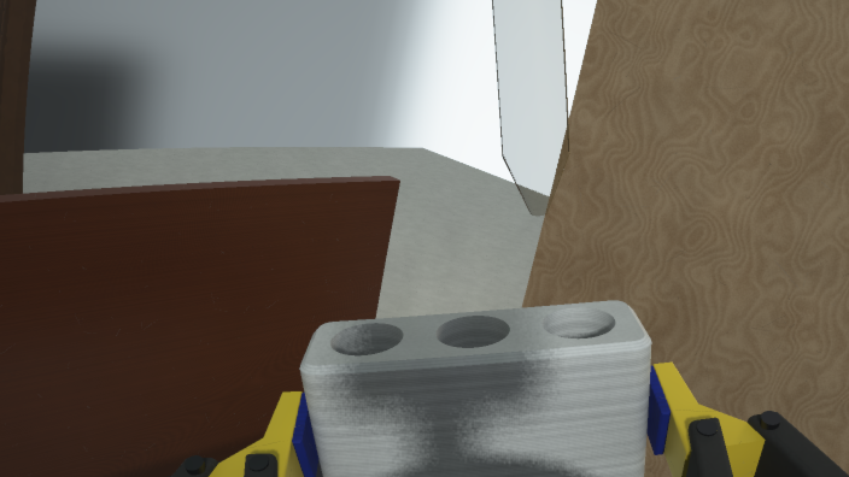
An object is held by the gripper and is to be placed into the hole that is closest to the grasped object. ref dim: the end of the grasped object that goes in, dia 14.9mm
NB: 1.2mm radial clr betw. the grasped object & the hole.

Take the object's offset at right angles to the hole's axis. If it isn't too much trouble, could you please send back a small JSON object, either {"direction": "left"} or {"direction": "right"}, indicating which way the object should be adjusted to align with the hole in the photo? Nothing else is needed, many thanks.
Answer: {"direction": "right"}
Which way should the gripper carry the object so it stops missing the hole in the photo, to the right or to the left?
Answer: It should carry it to the right.
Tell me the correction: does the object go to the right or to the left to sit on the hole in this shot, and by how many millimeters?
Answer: To the right, 8.4 millimeters
